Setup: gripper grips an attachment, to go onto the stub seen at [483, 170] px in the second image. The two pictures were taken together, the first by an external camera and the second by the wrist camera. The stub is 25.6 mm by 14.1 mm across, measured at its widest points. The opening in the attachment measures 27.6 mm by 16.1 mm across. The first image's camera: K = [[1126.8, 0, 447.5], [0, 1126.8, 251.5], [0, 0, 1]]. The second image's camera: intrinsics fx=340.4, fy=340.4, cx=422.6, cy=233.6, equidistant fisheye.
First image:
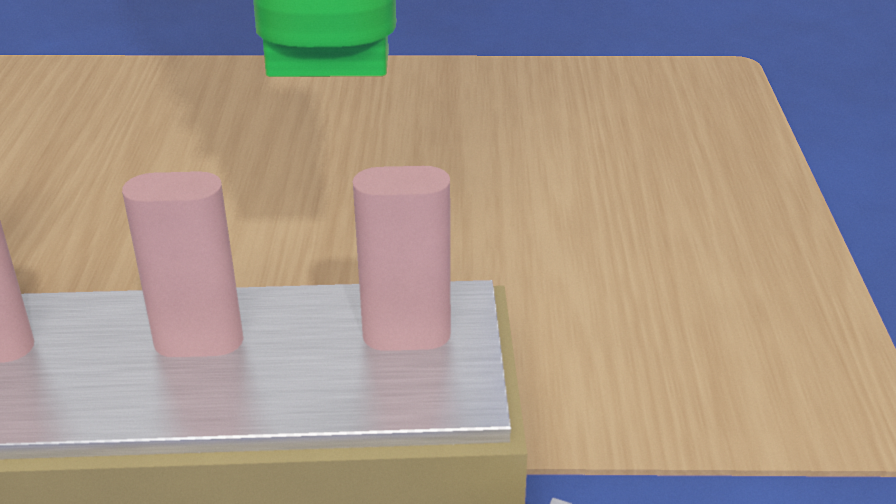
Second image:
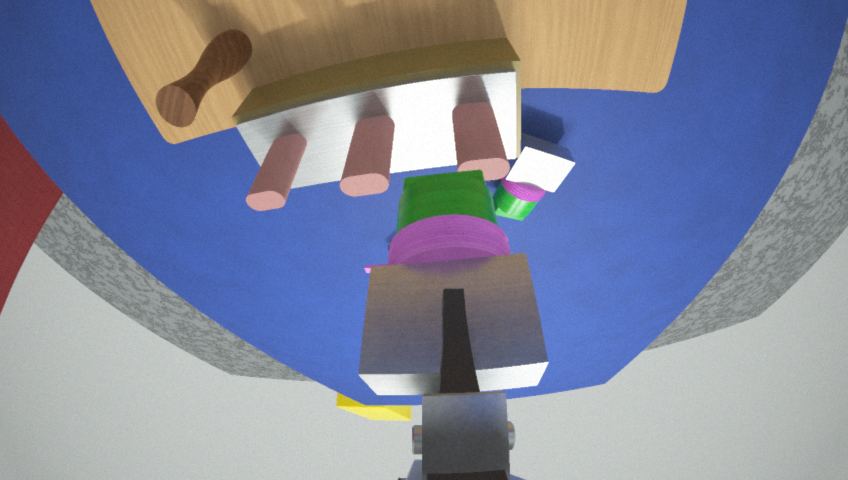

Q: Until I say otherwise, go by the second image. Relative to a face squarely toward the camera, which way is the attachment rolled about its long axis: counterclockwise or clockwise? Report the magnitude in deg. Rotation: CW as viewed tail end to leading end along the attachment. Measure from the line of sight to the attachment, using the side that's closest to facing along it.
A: 3.3° counterclockwise

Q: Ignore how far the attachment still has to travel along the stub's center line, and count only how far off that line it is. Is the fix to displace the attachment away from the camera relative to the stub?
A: Yes

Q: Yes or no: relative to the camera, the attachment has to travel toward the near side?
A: No

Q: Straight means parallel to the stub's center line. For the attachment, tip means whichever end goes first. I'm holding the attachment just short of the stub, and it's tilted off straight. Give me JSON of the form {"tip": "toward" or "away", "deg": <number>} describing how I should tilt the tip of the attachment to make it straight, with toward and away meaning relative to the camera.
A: {"tip": "toward", "deg": 5.0}

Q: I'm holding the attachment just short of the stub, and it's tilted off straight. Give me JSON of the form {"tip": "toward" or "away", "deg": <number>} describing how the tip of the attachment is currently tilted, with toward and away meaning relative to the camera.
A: {"tip": "away", "deg": 5.0}

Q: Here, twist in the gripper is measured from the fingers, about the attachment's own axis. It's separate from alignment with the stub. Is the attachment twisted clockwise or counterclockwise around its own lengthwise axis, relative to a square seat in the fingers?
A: Counterclockwise

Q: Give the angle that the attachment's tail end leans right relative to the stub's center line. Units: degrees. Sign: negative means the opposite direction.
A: 0.6

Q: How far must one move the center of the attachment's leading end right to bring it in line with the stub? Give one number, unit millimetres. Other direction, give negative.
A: 17.8
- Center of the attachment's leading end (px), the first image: (328, 63)
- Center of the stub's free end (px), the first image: (401, 180)
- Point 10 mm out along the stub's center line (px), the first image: (400, 147)
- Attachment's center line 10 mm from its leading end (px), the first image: (326, 26)
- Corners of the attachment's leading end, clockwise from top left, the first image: (273, 50), (388, 50), (386, 76), (265, 77)
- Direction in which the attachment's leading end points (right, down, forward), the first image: [0.00, 0.86, 0.51]
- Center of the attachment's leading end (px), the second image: (445, 191)
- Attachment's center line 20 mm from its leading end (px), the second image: (447, 227)
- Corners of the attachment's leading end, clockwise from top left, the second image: (403, 177), (482, 168), (484, 205), (411, 212)
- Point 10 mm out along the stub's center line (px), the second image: (486, 184)
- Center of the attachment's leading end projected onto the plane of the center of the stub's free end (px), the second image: (442, 150)
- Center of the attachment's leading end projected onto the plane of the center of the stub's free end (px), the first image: (335, 152)

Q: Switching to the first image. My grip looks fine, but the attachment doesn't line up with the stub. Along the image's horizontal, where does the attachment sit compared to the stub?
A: To the left of it.

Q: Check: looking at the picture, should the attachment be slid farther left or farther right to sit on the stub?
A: Farther right
